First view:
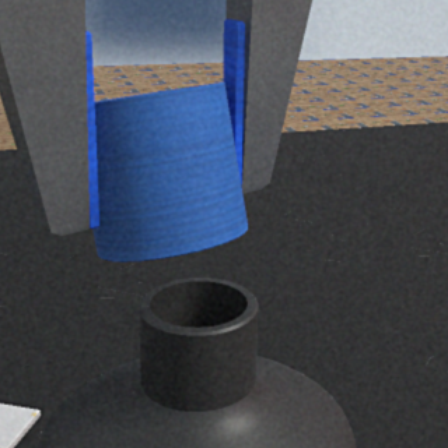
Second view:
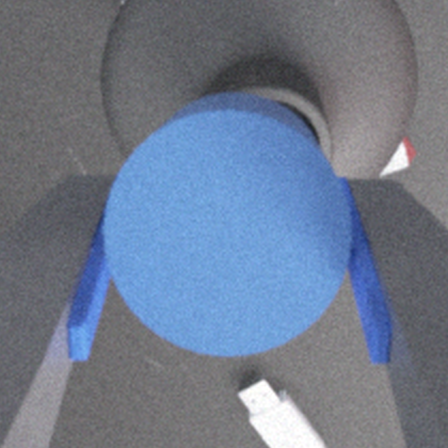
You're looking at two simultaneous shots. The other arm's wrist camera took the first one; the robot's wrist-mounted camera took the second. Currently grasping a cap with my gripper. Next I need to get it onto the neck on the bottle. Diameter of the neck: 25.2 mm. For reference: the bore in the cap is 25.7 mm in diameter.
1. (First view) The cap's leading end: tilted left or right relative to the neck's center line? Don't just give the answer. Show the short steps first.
Leading end at (174, 240)
30 mm back along its center line: (147, 94)
If it were straight, that would be at (172, 96)
The difference has a component of 26.0 px left
At about 5.24 px/mm, that's 26.0 / 5.24 = 5.0 mm
Its rear end leans asin(5.0 / 30) = 10° that way, so its leading end points right
So: right

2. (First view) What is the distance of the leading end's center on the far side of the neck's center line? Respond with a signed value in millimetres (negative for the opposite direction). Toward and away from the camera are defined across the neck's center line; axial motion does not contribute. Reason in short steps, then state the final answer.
The first view: leading end at (174, 240), neck at (199, 303)
The second view: leading end at (234, 185), neck at (264, 152)
Let g be the gap along the axis, d the offset away from the first view's camera, and s the offset to the right in the first view
s ≈ -5.1 mm
In the first view it looks 12.6 mm out along the axis: 0.88 g + 0.47 d + 0.01 s = 12.6
In the second view it looks 5.0 mm out along the axis: 0.41 g - 0.72 d + 0.56 s = 5.0
Solving: g = 15.5 mm, d = -2.1 mm
So: -2.1

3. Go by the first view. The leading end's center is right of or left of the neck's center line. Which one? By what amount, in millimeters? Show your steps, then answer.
Leading end at (174, 240), neck at (199, 303)
Gap along the axis ≈ 15.5 mm
Pushed straight on, it lands at (174, 308)
Its miss has a component of 24.6 px left
Scale that way ≈ 4.79 px/mm
Offset = 24.6 / 4.79 = 5.1 mm
So: 5.1 mm left

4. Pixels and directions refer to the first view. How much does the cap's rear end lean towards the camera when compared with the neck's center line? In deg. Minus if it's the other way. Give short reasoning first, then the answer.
If it were straight, the cap would be seen about 66° from end-on
It's seen about 79° from end-on
Its rear end leans 79 - 66 = 13° away from the camera, so its leading end points towards the camera
So: -13
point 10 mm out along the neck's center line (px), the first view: (199, 260)
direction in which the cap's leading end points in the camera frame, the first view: [0.15, 0.98, 0.14]
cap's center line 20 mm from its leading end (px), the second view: (230, 214)
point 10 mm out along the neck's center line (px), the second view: (266, 176)
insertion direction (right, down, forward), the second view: [0.00, -0.30, 0.95]
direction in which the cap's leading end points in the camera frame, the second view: [0.03, -0.03, 1.00]
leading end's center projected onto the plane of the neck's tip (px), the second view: (234, 147)

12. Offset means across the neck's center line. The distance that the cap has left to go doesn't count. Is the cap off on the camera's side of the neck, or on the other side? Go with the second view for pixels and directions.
the camera's side

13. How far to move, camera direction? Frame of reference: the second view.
1.2 mm away from the camera.
